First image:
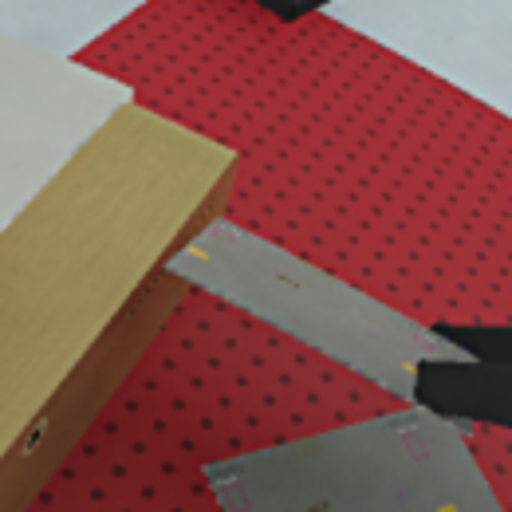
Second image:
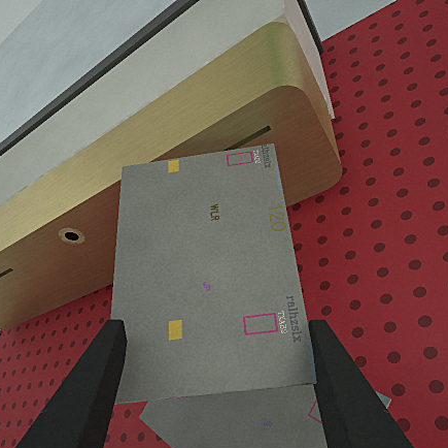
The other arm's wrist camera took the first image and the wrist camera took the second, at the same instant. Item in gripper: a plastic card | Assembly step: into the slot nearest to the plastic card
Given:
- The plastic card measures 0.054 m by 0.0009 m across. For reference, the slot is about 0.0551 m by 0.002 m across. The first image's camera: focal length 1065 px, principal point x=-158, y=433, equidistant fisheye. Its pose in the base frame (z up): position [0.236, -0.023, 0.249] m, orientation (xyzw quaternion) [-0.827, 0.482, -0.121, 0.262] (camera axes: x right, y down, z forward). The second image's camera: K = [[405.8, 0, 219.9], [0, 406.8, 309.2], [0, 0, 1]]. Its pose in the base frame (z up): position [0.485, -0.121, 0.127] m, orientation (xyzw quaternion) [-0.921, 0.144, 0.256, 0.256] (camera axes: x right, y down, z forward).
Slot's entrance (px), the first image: x=174, y=255
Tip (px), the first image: x=193, y=240
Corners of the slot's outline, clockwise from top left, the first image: x=216, y=198, x=214, y=203, x=127, y=319, x=128, y=314
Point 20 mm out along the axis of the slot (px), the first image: x=239, y=289
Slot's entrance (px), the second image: x=203, y=164
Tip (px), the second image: x=197, y=155
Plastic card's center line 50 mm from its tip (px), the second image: x=203, y=274
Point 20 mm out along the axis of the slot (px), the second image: x=203, y=204
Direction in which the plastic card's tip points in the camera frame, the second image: [-0.06, -0.87, 0.48]
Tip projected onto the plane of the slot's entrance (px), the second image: x=197, y=149
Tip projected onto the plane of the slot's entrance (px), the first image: x=182, y=234
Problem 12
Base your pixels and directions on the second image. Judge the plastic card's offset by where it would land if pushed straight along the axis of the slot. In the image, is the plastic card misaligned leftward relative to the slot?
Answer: Yes
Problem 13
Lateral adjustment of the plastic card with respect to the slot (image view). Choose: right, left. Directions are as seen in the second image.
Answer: Right
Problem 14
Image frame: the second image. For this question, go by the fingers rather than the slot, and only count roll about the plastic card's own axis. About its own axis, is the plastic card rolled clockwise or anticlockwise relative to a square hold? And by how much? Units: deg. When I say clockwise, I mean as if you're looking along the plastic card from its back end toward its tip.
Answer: Anticlockwise, 8°
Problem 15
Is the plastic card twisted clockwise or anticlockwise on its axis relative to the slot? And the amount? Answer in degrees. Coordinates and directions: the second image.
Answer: Clockwise, 25°
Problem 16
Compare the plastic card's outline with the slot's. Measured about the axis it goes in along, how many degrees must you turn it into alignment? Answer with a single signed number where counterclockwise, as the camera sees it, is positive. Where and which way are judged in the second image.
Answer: +25 degrees
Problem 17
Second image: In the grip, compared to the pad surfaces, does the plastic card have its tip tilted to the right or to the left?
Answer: Left
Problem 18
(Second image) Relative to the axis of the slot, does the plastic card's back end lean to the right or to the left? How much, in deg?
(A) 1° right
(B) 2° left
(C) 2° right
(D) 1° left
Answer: C
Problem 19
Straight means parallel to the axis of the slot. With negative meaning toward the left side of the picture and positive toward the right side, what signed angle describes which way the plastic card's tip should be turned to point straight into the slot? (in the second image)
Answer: +2°
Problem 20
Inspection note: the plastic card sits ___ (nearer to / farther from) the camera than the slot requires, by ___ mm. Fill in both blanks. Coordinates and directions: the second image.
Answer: Nearer to, 6 mm
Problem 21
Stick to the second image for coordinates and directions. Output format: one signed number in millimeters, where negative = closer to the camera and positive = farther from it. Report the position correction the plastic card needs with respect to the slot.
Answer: 6
